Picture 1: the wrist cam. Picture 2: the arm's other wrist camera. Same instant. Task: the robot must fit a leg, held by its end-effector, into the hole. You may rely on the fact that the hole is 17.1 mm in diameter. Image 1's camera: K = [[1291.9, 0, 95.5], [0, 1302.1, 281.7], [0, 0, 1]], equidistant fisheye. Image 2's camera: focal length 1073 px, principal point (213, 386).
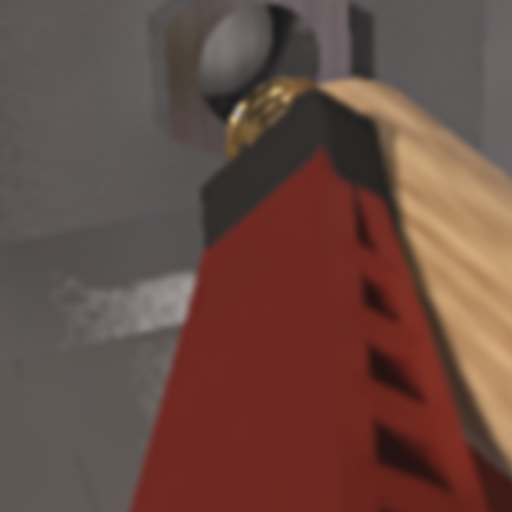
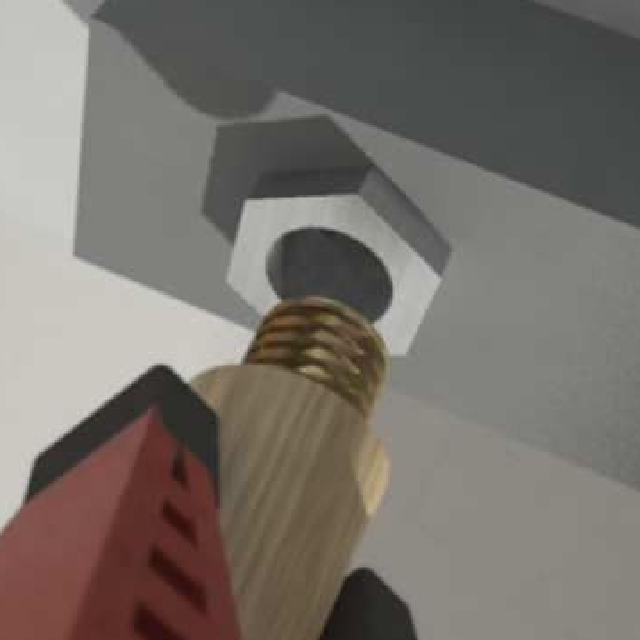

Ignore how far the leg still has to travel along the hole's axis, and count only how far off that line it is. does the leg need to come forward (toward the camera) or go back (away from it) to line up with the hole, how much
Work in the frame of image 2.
back, 4.5 mm

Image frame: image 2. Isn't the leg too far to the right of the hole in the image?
Yes
